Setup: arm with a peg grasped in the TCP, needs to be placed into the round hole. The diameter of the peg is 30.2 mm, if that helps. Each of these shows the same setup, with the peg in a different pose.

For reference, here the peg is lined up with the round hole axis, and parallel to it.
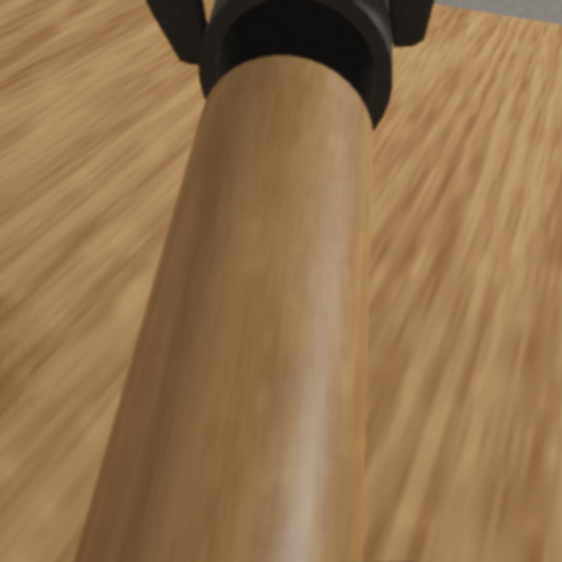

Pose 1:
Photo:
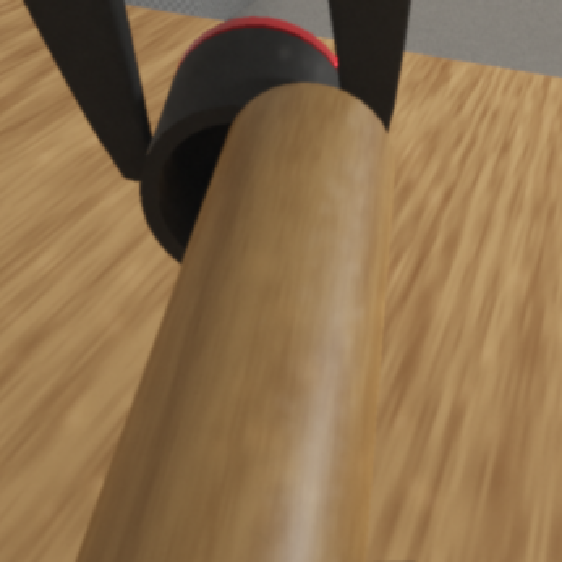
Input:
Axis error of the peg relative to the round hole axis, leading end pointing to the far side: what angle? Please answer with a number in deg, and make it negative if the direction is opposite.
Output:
2
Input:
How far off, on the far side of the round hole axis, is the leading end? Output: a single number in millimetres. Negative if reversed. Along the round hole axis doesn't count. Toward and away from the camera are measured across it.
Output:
-10
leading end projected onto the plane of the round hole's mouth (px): (310, 161)
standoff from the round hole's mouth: 1 mm

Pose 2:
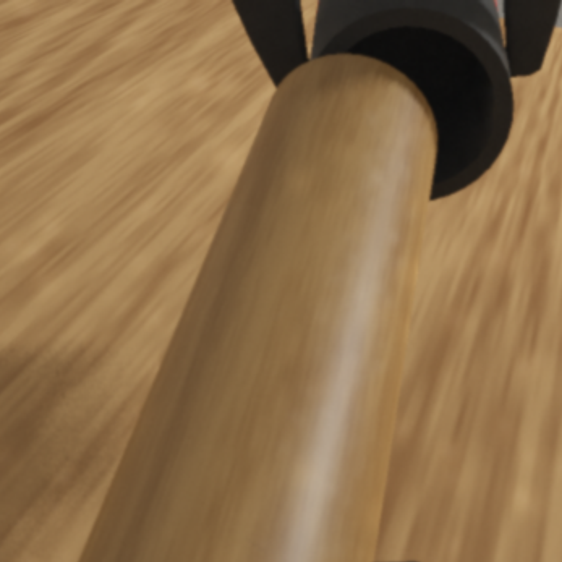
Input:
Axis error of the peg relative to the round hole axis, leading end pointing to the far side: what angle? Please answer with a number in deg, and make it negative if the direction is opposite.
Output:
0
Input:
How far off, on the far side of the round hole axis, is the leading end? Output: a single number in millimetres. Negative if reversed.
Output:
3
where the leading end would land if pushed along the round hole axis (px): (351, 123)
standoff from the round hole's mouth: 5 mm

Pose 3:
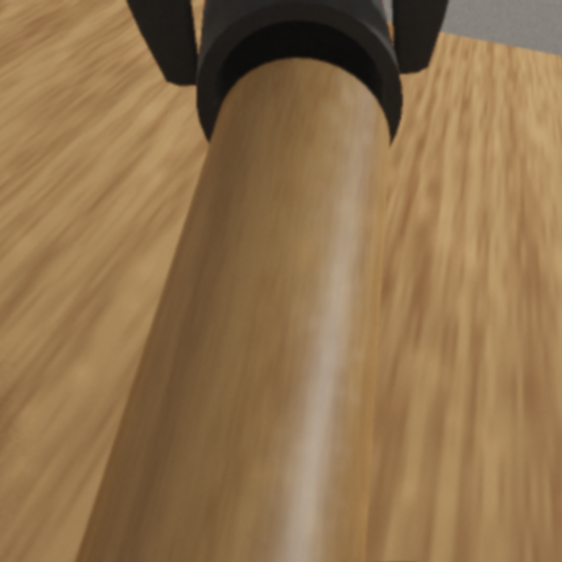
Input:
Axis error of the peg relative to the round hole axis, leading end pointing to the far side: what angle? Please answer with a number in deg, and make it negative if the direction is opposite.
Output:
0
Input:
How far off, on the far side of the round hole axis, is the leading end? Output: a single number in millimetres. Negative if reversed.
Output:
3
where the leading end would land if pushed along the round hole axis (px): (301, 116)
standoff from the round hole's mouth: 10 mm

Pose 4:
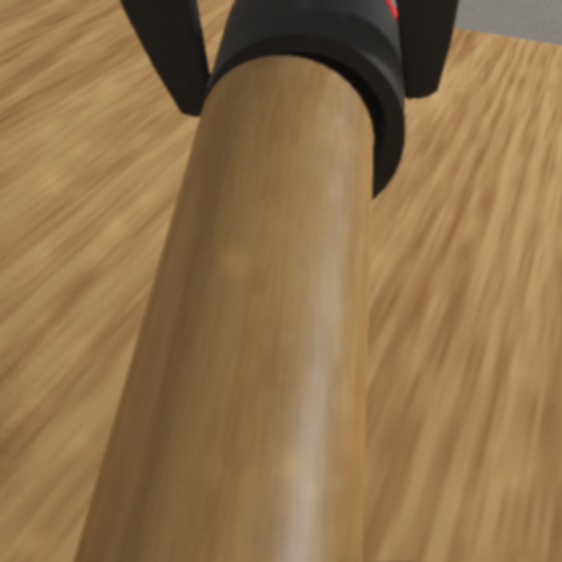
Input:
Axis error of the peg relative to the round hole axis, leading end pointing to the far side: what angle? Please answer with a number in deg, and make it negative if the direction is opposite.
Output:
0
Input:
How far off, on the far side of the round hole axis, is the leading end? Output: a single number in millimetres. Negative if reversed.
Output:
-3
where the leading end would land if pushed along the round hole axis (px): (290, 115)
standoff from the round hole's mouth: 9 mm

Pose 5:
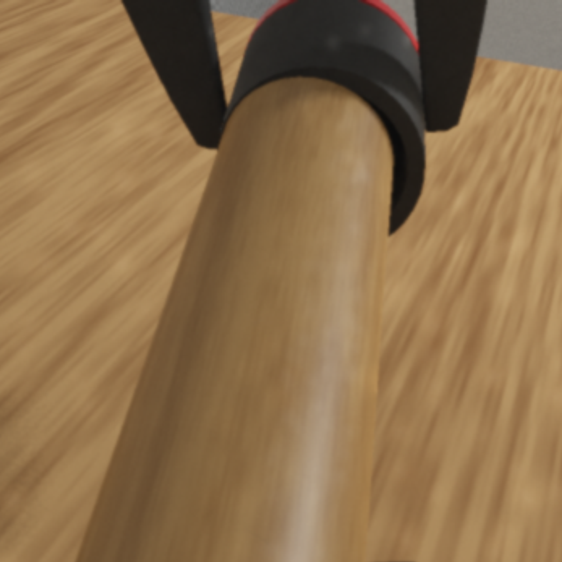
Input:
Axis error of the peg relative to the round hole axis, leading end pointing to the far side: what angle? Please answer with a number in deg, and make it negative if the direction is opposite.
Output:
1
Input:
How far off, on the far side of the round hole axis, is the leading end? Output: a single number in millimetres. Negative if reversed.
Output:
-2
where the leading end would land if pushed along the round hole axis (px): (307, 156)
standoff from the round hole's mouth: 1 mm

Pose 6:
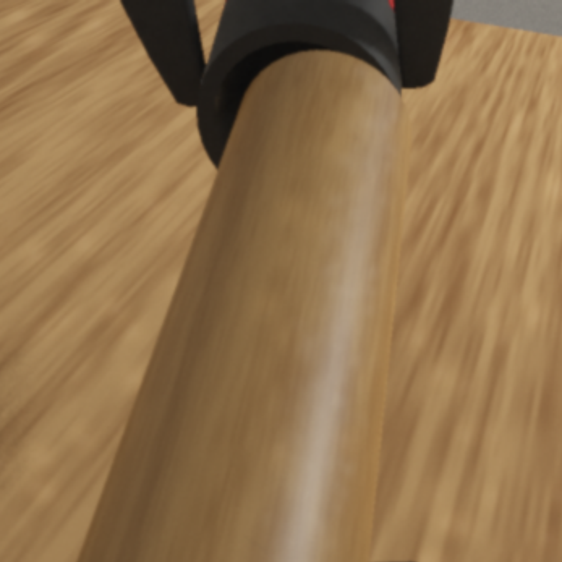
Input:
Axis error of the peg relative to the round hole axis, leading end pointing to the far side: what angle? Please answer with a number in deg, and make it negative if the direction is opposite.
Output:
-1
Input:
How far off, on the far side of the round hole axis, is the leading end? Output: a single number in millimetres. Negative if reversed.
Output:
-3
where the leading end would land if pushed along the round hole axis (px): (327, 109)
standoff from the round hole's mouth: 10 mm

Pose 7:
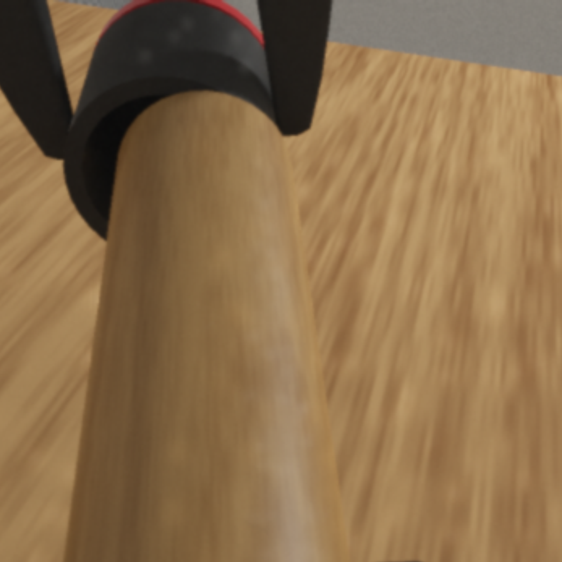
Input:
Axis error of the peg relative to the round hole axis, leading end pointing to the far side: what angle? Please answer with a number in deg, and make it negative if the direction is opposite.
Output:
4
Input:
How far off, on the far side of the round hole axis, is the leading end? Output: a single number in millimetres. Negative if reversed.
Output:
-3
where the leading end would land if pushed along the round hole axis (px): (206, 167)
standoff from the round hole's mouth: 2 mm
